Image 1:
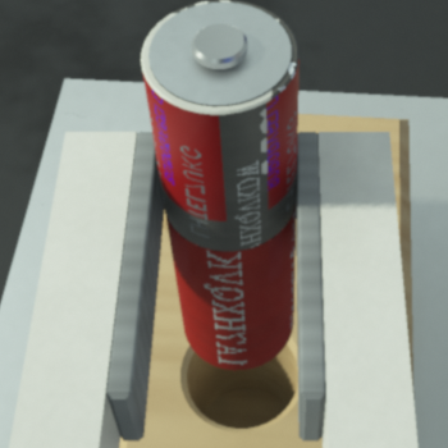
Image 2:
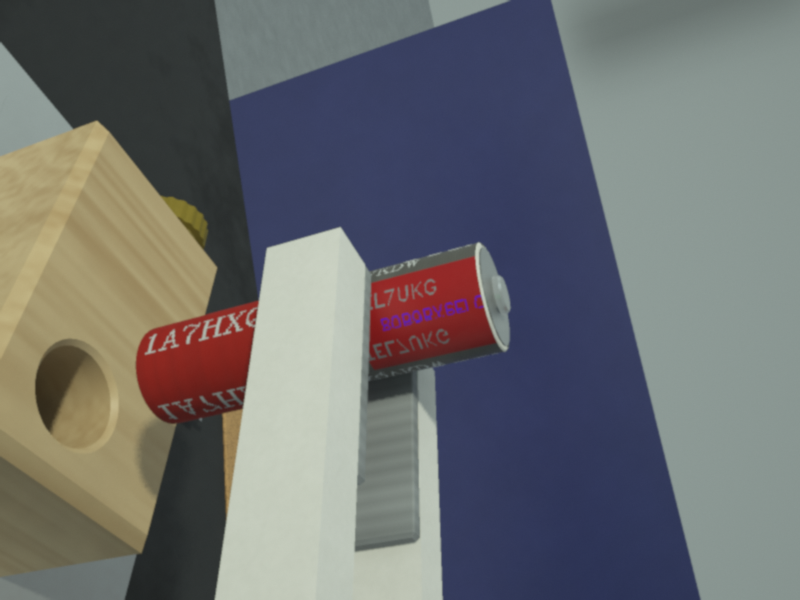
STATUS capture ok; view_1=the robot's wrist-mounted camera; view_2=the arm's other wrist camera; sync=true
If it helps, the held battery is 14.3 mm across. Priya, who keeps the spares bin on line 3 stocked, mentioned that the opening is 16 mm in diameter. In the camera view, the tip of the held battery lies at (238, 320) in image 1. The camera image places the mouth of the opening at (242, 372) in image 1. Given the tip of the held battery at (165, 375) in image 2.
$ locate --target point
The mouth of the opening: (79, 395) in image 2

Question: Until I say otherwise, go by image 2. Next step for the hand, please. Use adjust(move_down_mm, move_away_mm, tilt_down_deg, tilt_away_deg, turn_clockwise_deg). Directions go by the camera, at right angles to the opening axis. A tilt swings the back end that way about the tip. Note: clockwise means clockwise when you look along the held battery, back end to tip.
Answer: adjust(-0.2, 0.2, 0, 0, 0)

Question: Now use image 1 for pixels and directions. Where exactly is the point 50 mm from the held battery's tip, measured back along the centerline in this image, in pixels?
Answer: (220, 51)

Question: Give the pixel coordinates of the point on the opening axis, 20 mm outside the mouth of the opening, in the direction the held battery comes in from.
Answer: (237, 301)

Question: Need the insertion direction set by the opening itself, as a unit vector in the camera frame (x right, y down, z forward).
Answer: [0.00, 0.63, 0.78]

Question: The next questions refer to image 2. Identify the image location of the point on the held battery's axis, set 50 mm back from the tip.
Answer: (495, 296)

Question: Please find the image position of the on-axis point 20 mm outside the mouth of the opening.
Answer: (191, 367)

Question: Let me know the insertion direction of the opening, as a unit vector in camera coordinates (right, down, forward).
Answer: [-0.93, 0.23, 0.29]

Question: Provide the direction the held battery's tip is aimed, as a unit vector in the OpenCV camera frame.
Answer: [-0.93, 0.23, 0.29]

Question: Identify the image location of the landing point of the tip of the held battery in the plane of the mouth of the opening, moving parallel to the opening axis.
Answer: (79, 396)

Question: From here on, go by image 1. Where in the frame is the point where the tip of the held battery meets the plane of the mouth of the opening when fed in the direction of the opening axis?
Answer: (242, 374)

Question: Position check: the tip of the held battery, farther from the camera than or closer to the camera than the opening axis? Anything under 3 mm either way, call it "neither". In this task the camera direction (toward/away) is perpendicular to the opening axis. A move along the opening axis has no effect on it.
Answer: neither
